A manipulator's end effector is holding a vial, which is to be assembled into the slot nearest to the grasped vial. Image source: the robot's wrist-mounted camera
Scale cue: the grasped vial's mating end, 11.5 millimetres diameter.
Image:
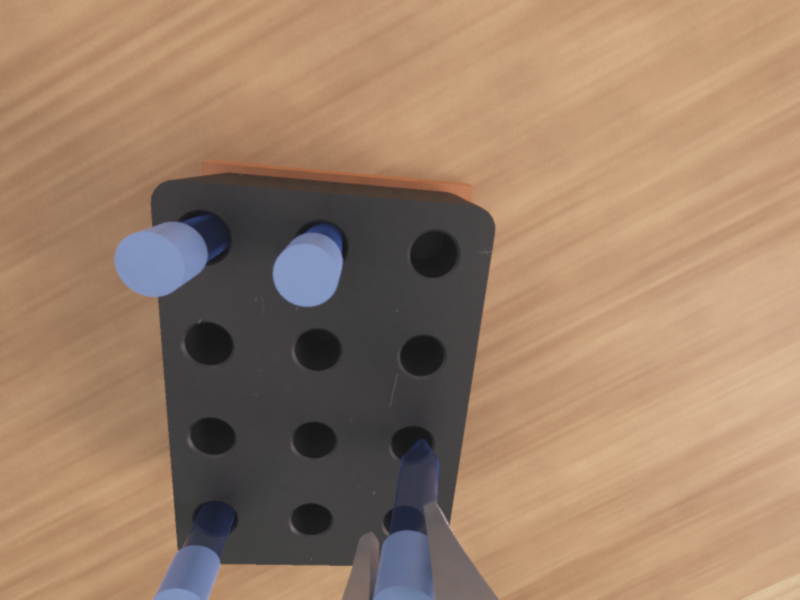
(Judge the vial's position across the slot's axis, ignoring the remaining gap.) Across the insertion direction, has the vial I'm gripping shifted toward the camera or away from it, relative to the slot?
It has shifted toward the camera.
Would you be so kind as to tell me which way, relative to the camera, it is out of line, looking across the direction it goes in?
Toward the camera
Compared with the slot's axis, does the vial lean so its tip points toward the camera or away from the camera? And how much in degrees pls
0°
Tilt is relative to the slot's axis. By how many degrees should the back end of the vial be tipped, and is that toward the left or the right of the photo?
10°, toward the right.
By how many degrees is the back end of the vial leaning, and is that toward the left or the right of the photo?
10°, toward the left.
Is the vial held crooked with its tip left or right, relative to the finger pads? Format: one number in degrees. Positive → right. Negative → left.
10
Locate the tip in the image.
[422, 442]
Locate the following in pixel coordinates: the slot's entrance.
[412, 445]
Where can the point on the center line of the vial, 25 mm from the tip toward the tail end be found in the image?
[416, 499]
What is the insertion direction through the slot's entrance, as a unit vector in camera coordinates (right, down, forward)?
[-0.06, -0.31, 0.95]
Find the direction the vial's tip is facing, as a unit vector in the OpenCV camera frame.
[0.11, -0.34, 0.94]
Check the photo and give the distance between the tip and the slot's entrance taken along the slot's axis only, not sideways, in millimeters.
0.4
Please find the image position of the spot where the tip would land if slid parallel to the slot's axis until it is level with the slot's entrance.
[422, 441]
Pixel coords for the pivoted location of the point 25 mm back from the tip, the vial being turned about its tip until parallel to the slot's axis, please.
[432, 497]
